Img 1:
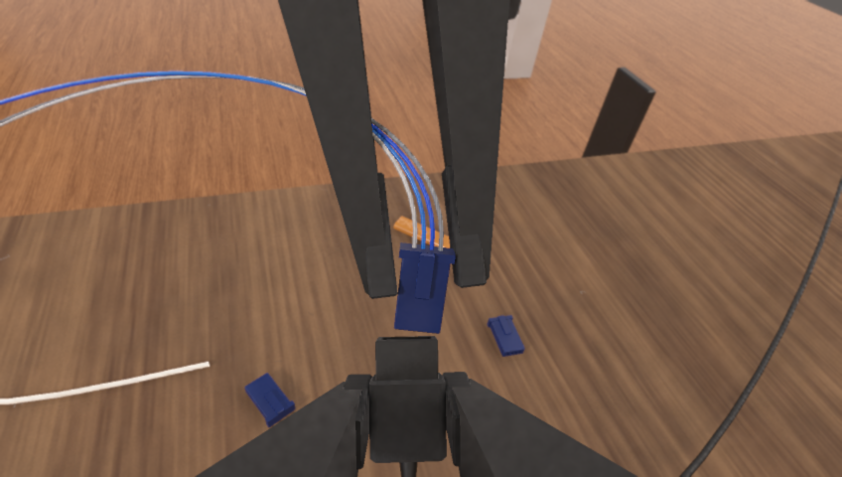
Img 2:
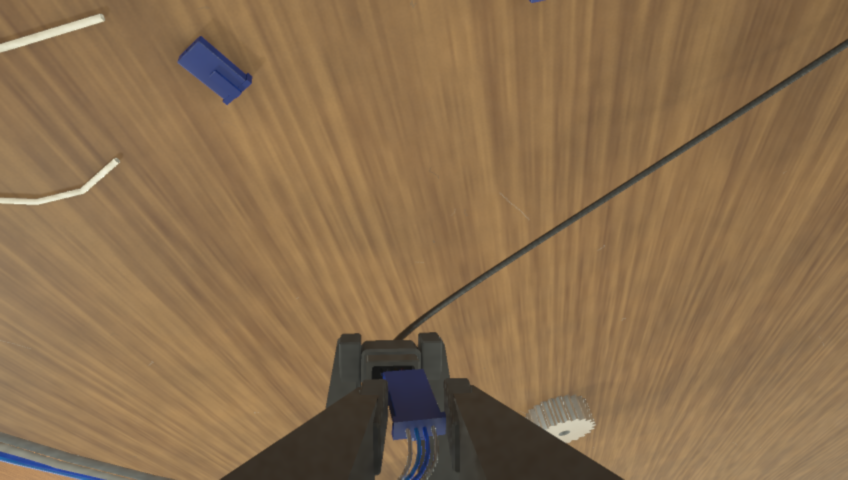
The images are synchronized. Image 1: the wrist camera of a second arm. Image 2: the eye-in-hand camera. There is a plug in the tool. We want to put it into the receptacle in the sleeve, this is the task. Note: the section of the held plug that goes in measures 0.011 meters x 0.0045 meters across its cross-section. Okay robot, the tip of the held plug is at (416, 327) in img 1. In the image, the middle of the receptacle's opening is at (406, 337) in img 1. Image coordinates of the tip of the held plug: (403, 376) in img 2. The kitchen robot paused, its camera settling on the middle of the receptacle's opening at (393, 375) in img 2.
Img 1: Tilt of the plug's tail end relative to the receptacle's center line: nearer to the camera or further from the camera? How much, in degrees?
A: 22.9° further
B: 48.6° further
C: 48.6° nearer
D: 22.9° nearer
D
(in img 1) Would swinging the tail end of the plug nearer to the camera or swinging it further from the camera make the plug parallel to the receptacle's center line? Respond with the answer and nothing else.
Further
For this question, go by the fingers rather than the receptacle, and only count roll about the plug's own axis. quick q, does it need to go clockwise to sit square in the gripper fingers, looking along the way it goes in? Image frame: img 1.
no
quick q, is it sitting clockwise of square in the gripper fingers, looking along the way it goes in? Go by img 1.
yes
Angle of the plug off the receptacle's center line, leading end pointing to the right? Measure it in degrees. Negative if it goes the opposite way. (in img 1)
-7.5
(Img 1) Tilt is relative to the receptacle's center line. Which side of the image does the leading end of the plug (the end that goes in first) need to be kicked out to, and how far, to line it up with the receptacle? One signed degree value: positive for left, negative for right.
-7.5°
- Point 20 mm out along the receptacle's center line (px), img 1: (405, 254)
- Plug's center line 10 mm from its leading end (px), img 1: (422, 289)
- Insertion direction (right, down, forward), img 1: [0.02, 1.00, -0.09]
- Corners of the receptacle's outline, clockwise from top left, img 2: (371, 366), (414, 365), (414, 384), (371, 385)
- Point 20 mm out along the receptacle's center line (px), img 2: (398, 395)
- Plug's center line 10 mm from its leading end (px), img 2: (411, 400)
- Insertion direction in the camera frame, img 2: [-0.12, 0.04, 0.99]
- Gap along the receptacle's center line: 2.4 mm
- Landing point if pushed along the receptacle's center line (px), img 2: (402, 374)
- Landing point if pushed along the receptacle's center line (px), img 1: (417, 337)
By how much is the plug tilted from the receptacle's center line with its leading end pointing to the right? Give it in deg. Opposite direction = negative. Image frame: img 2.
-7.1
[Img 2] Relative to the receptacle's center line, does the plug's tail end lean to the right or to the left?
Right
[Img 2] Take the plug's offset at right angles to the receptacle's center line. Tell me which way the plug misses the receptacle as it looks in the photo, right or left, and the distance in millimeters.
Right, 2.5 millimeters
